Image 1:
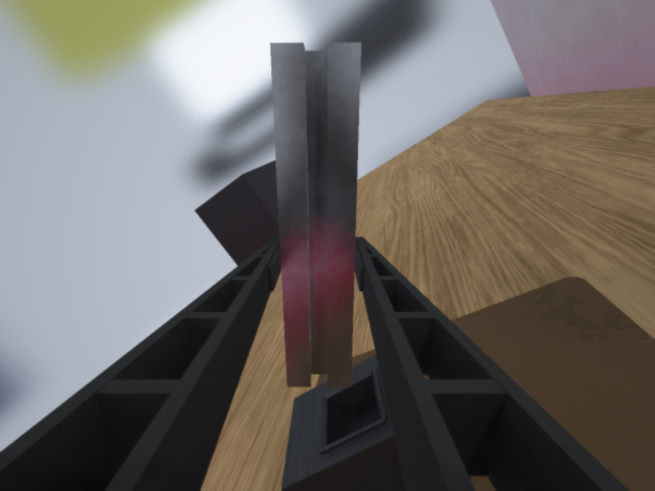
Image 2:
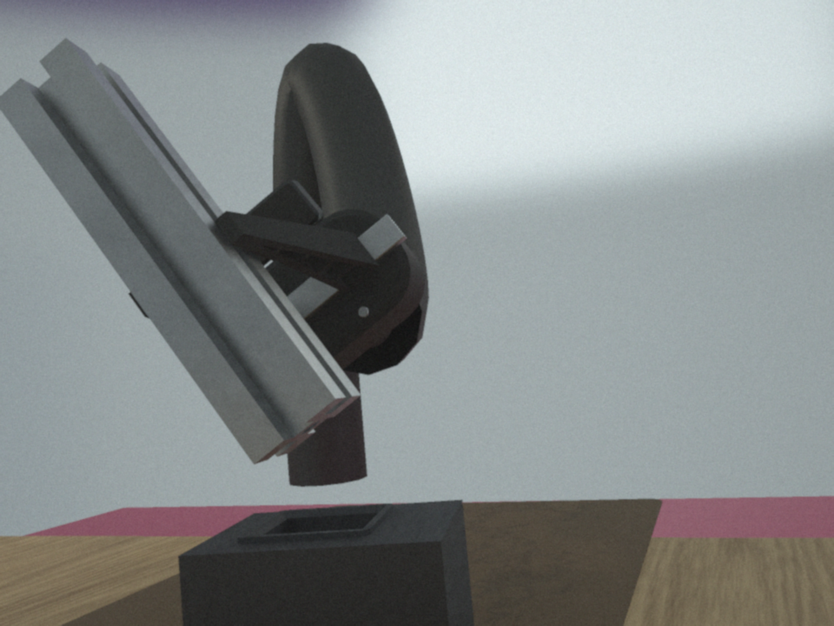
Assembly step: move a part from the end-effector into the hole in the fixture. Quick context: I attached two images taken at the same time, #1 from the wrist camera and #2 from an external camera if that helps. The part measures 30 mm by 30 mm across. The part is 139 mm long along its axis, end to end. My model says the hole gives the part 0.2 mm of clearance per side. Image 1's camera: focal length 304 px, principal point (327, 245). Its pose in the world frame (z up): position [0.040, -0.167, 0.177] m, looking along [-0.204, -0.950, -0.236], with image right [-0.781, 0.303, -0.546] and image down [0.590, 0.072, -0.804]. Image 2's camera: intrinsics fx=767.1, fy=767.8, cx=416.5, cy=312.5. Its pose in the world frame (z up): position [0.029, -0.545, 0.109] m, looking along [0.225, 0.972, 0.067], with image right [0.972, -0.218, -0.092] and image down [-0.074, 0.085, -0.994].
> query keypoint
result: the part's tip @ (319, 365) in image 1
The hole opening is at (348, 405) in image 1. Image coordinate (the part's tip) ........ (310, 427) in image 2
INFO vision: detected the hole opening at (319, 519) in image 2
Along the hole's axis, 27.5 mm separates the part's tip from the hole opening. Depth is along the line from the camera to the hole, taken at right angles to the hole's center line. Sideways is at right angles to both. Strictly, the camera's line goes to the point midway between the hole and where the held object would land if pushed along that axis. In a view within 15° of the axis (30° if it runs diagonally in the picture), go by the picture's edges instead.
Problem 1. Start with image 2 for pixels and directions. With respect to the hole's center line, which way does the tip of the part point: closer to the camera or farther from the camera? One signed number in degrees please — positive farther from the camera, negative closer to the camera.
-12
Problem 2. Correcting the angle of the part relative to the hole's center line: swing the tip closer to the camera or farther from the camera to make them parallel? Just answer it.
Farther
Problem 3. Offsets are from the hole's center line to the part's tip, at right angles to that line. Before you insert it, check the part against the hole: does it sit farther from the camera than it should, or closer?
Closer
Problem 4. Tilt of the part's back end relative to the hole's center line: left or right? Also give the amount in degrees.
Left, 31 degrees
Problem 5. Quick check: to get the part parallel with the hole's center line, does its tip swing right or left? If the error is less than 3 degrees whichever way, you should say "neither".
Left
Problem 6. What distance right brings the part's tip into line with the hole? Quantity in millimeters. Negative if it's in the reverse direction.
0.6
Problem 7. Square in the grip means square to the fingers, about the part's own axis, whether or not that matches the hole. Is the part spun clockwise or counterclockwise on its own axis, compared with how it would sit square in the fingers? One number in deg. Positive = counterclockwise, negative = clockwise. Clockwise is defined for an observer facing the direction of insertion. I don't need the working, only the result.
0
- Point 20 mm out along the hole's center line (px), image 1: (328, 378)
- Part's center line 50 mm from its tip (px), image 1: (319, 275)
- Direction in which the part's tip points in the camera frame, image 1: [0.00, 0.95, 0.31]
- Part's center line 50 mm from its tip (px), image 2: (215, 298)
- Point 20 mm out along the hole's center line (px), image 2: (314, 452)
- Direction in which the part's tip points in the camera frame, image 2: [0.61, 0.78, -0.16]
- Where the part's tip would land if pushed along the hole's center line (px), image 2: (318, 520)
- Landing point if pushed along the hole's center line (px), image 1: (348, 401)
